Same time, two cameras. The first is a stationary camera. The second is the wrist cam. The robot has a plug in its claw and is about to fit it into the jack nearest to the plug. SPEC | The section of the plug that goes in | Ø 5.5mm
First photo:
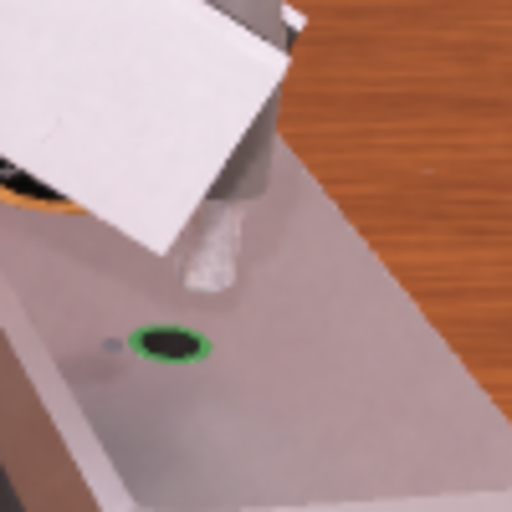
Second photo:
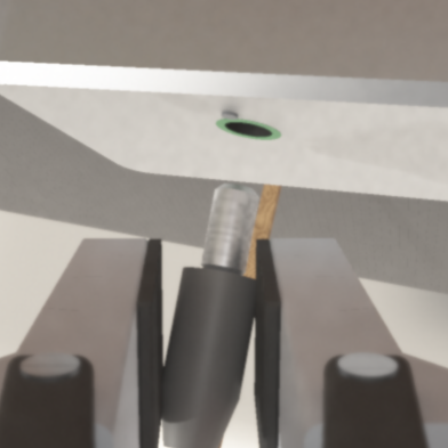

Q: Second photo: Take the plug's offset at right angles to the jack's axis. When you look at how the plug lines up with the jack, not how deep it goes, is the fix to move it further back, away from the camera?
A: No
